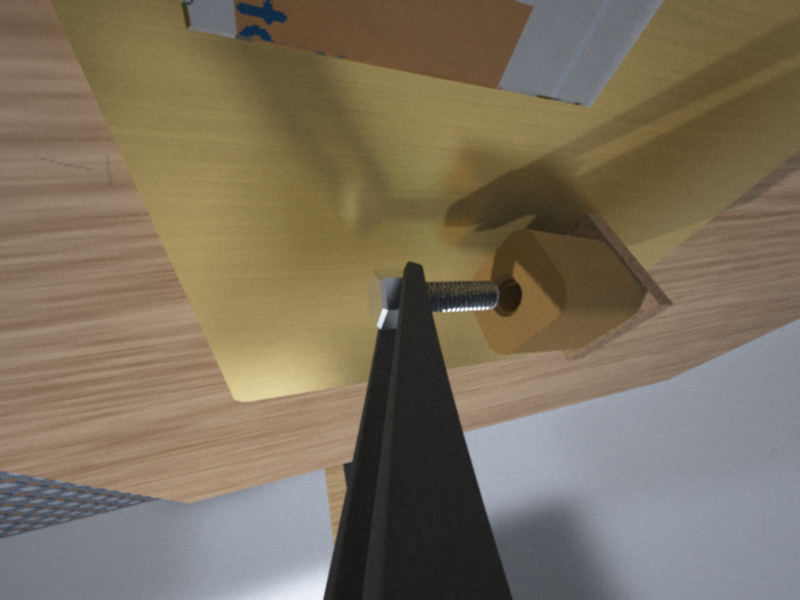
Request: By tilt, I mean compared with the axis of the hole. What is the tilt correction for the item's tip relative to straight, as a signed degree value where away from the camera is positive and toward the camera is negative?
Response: +5.7°

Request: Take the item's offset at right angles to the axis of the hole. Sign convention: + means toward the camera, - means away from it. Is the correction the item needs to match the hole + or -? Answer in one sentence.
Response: The correction is +.

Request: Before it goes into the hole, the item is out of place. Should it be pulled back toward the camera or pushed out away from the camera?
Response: Pulled back

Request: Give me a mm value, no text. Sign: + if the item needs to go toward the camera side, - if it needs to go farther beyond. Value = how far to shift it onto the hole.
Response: 5

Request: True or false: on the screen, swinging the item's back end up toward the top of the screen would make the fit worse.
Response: False

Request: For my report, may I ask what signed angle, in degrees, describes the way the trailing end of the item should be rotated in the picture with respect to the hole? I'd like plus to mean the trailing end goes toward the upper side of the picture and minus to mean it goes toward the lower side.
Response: +3.2°

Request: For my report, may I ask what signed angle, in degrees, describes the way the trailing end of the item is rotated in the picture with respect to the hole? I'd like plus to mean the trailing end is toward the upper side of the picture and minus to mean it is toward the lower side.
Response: -3.2°
